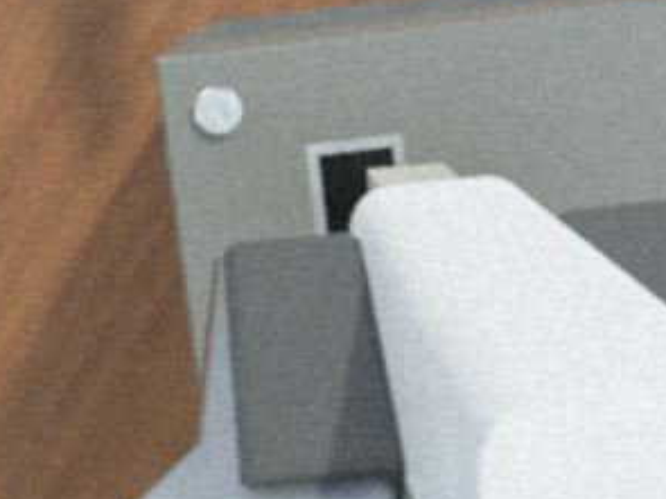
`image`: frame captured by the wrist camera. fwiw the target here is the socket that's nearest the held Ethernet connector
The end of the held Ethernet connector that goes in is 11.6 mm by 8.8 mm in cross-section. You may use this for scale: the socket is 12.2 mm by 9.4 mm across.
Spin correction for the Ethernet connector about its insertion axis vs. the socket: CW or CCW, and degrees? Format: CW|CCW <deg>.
CCW 3
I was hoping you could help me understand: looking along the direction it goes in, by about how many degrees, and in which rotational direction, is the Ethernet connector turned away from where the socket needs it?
3° clockwise
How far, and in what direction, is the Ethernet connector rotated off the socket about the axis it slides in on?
3 degrees clockwise
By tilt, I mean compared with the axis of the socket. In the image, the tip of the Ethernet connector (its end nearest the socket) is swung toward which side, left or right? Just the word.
left
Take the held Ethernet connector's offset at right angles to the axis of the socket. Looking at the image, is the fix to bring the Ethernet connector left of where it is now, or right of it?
The fix is to bring it left.
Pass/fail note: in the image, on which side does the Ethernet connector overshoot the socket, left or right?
Right
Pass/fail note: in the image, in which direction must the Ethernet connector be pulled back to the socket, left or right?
Left
